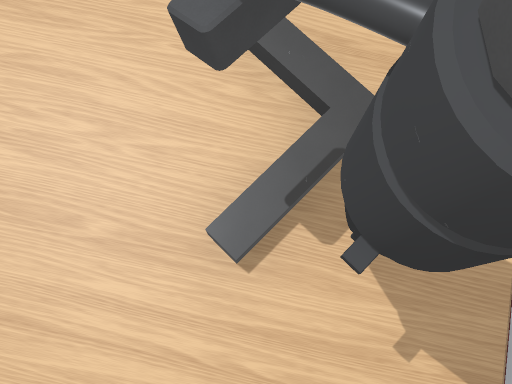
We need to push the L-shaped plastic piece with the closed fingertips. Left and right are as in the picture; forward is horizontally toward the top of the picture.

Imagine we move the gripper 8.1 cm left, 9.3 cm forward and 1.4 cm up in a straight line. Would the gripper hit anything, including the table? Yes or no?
Yes
